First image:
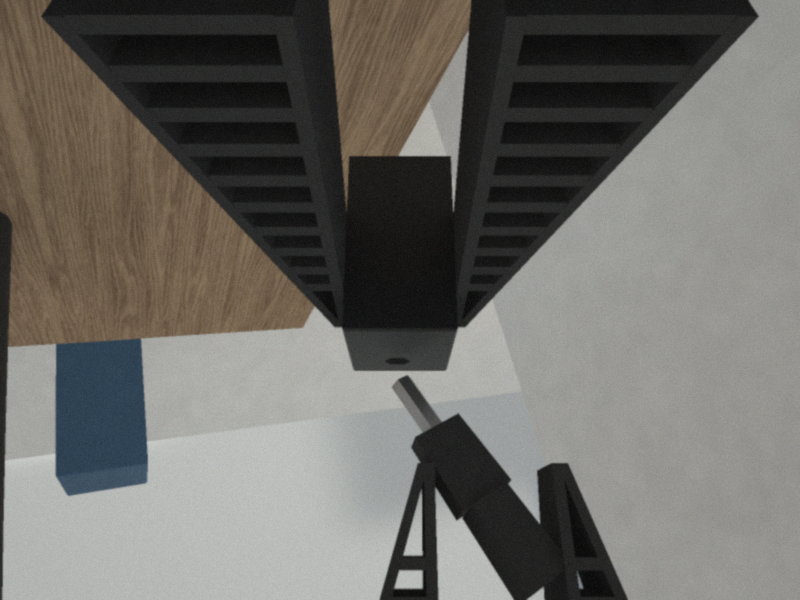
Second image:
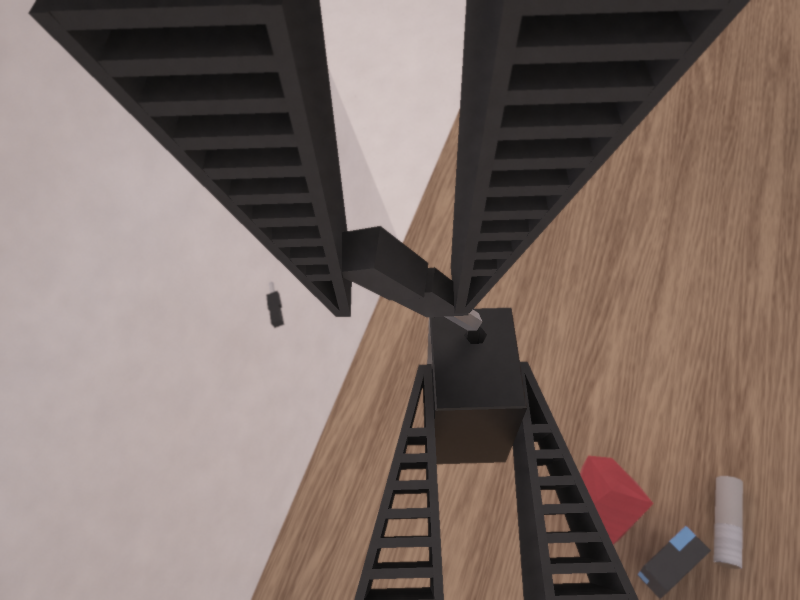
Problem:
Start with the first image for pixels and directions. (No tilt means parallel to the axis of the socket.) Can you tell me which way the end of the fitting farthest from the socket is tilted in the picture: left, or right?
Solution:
Right
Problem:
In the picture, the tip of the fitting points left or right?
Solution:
left
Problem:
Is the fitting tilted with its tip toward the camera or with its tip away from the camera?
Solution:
It's tilted 11° with its tip away from the camera.
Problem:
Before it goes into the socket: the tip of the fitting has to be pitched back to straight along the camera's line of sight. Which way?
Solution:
Toward the lens
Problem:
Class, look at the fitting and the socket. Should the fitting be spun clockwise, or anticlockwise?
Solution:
anticlockwise
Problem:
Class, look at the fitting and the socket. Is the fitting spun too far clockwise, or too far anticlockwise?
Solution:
clockwise
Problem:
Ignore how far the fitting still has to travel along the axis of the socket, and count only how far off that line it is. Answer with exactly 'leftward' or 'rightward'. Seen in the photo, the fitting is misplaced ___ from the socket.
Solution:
rightward
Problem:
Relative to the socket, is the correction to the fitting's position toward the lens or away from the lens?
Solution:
Toward the lens
